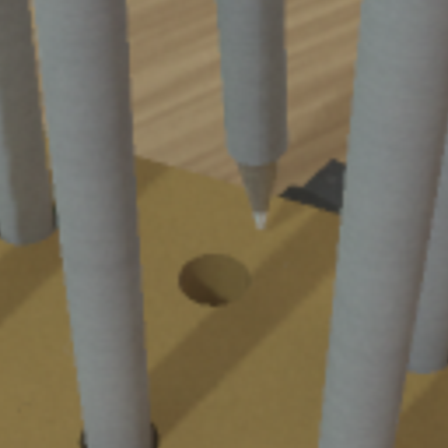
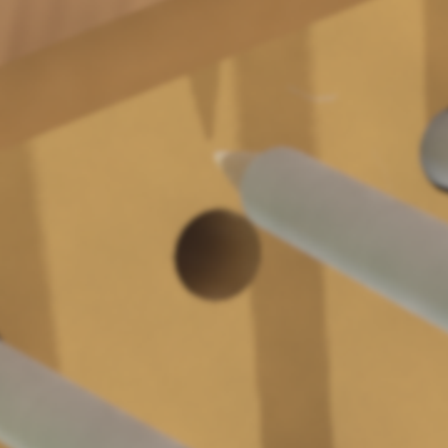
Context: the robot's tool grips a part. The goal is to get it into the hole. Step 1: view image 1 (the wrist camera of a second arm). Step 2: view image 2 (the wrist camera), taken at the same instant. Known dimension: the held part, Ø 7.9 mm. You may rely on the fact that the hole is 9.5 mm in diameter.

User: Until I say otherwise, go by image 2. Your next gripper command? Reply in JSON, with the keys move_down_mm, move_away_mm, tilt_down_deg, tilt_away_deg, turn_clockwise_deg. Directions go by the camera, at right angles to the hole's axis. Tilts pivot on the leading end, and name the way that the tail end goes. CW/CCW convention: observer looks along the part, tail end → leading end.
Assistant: {"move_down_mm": 9.3, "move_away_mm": 4.1, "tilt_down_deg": -5, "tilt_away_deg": -2, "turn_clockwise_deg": 0}
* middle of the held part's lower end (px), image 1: (261, 227)
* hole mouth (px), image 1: (214, 279)
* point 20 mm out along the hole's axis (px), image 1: (214, 164)
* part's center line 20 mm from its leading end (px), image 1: (255, 118)
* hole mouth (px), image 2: (217, 255)
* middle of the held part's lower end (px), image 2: (217, 156)
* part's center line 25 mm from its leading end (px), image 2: (318, 209)
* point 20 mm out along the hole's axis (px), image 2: (296, 284)
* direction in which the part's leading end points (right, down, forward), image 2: [-0.34, -0.26, 0.91]
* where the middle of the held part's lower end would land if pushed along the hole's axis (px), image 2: (210, 154)
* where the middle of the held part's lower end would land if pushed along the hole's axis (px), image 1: (260, 236)
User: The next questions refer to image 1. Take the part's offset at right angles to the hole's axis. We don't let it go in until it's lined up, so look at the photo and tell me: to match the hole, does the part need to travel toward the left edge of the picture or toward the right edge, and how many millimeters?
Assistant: Toward the left edge, 6 mm
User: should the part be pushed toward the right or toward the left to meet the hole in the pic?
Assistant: toward the left
